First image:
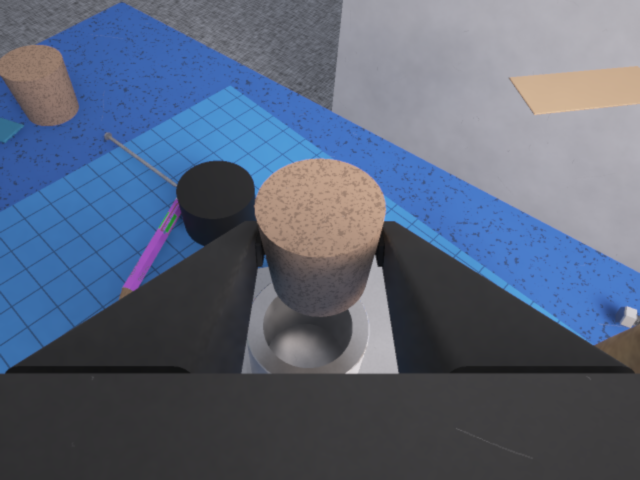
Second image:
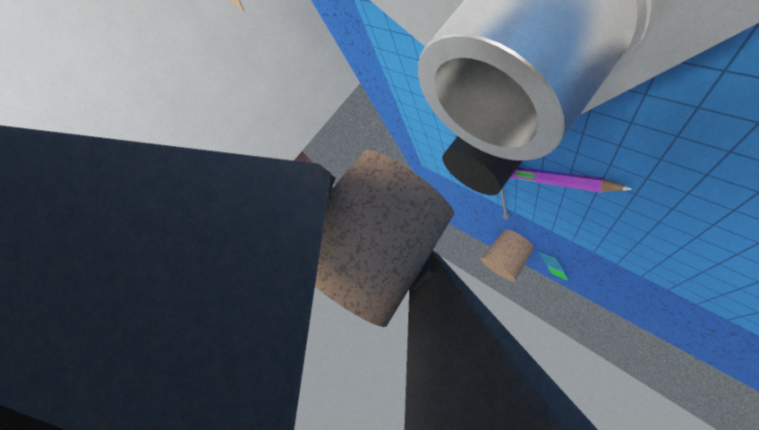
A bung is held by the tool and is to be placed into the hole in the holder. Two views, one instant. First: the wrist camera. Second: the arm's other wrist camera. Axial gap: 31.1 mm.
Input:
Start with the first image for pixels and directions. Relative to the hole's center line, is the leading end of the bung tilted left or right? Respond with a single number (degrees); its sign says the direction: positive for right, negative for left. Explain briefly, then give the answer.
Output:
Leading end at (319, 274)
30 mm back along its center line: (320, 214)
If it were straight, that would be at (326, 216)
The difference has a component of 6.2 px left
At about 3.68 px/mm, that's 6.2 / 3.68 = 1.7 mm
Its back end leans asin(1.7 / 30) = 3° that way, so its leading end points right
=> 3

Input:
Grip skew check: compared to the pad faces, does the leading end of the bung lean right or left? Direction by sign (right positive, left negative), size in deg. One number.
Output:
0

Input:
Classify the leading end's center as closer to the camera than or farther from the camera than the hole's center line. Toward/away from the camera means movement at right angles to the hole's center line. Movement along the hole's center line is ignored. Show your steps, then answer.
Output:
The first image: leading end at (319, 274), hole at (308, 324)
The second image: leading end at (407, 185), hole at (482, 107)
Let g be the gap along the axis, d the offset away from the first image's camera, and s the offset to the right in the first image
s ≈ 2.1 mm
In the first image it looks 16.2 mm out along the axis: 0.43 g + 0.9 d - 0.01 s = 16.2
In the second image it looks 27.3 mm out along the axis: 0.84 g + 0.49 d - 0.21 s = 27.3
Solving: g = 31.2 mm, d = 3.1 mm
=> farther
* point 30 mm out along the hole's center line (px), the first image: (311, 283)
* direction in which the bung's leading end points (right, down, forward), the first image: [-0.01, 0.60, 0.80]
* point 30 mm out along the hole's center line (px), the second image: (419, 187)
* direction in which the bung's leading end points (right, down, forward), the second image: [0.58, -0.81, 0.09]
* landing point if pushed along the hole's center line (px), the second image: (470, 104)
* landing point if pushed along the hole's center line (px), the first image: (314, 317)

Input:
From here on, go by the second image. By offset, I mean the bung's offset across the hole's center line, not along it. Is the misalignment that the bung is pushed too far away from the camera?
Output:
Yes

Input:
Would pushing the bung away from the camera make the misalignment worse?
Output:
Yes

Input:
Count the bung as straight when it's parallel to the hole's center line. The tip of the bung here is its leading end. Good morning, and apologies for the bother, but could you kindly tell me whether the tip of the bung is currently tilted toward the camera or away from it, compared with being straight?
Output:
Toward

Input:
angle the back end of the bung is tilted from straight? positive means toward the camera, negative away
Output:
-3°
